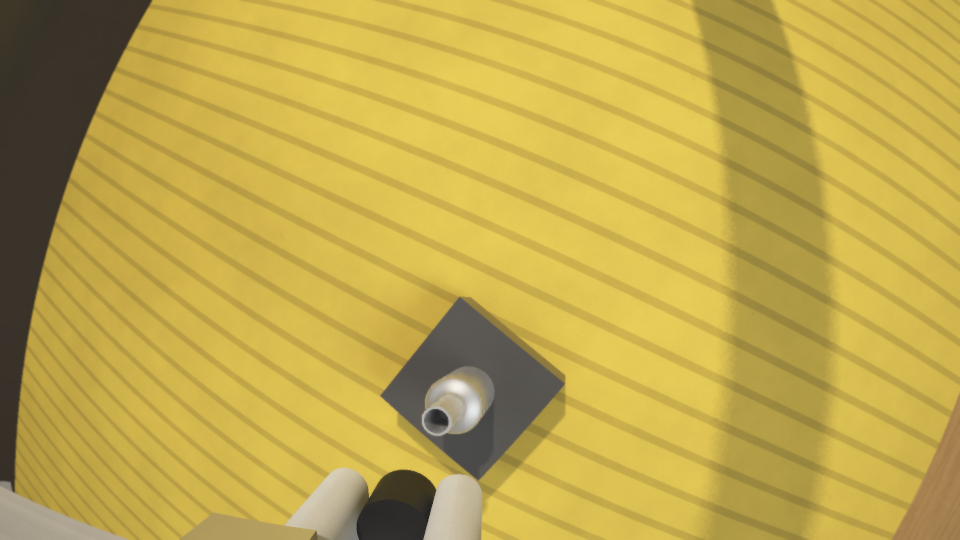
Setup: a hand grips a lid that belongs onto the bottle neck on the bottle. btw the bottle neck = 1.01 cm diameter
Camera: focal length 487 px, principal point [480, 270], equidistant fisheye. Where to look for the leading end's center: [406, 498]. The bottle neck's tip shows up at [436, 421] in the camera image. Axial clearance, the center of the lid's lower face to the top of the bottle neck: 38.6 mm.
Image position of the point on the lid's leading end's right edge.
[438, 499]
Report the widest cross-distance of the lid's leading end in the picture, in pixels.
65 px
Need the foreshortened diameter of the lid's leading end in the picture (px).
56 px
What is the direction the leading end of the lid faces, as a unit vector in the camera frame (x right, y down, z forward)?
[0.02, 0.04, 1.00]
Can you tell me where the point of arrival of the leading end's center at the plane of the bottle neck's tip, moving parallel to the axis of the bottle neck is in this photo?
[443, 454]
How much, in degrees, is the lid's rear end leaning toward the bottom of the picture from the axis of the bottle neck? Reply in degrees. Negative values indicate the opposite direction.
1
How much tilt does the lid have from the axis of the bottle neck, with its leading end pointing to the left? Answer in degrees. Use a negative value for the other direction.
9
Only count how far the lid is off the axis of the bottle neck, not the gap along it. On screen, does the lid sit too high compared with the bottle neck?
No
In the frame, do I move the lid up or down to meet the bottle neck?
up
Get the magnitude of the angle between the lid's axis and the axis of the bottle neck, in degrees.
9 degrees
